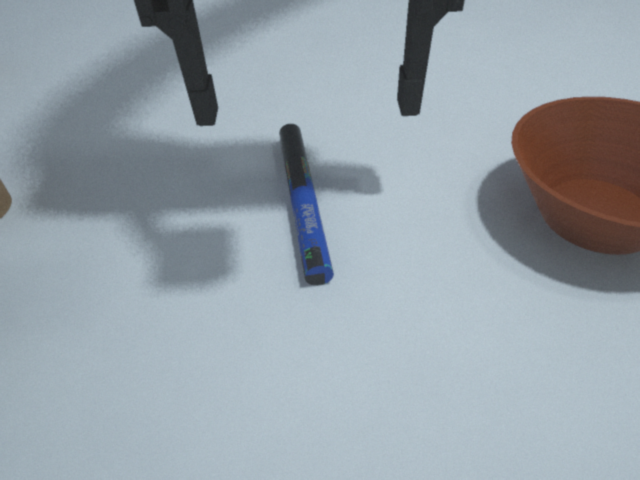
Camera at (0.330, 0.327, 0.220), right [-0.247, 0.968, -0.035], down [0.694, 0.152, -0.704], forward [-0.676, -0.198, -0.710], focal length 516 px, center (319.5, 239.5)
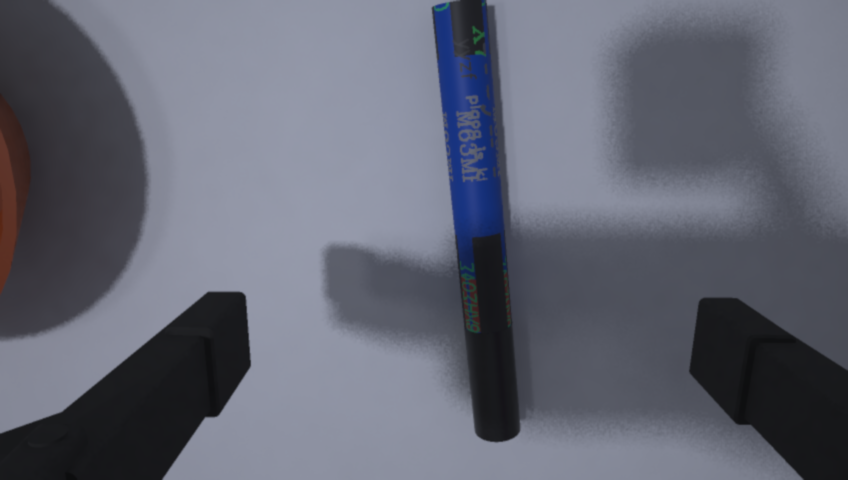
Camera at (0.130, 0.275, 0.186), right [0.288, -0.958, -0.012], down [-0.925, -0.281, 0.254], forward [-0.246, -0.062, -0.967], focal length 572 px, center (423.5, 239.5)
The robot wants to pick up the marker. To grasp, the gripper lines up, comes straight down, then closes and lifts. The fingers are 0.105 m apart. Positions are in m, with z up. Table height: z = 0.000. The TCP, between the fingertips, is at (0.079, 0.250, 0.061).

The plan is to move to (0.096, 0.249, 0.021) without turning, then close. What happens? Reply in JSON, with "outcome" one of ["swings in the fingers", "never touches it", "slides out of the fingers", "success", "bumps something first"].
{"outcome": "never touches it"}

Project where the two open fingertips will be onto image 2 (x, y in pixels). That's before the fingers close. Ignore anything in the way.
(305, 228) and (659, 232)

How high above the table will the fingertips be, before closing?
0.021 m

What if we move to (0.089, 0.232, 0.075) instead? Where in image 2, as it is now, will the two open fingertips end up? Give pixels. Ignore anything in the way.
(321, 340) and (822, 347)

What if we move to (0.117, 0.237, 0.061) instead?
(342, 198) and (816, 203)
